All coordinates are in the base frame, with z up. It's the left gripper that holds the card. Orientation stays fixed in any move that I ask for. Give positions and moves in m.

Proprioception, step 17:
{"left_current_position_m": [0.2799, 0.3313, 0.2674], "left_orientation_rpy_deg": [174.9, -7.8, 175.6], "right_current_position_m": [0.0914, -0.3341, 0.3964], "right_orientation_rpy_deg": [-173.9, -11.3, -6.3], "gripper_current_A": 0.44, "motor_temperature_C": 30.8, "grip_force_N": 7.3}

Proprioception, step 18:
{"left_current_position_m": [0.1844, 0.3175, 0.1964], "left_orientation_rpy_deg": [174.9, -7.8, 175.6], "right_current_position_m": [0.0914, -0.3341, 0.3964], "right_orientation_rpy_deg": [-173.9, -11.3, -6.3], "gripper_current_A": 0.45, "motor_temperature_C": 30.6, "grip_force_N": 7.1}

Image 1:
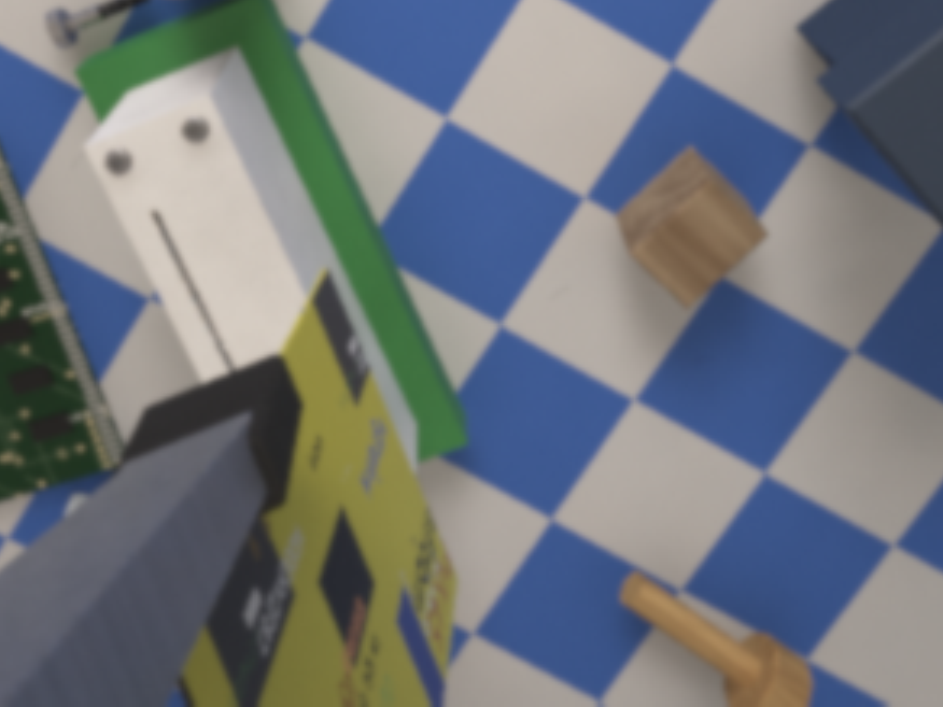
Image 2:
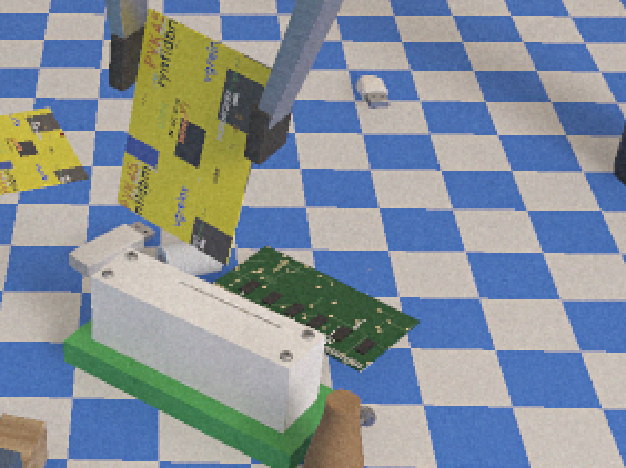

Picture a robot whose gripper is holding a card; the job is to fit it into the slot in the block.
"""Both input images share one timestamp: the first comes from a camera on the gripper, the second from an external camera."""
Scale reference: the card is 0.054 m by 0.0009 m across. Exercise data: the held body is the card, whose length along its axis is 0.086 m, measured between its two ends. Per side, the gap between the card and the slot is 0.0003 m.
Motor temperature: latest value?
30.6 C

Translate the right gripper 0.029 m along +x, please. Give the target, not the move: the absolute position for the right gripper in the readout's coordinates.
[0.1204, -0.3341, 0.3964]

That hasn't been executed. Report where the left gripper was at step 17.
[0.2799, 0.3313, 0.2674]

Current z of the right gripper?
0.3964

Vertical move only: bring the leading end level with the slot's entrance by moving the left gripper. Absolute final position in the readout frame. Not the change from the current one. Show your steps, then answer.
Now at [0.1844, 0.3175, 0.1964]
Move by [0.0000, 0.0000, -0.0614]
x: 0.1844 + 0.0000 = 0.1844
y: 0.3175 + 0.0000 = 0.3175
z: 0.1964 - 0.0614 = 0.1350
=> [0.1844, 0.3175, 0.1350]
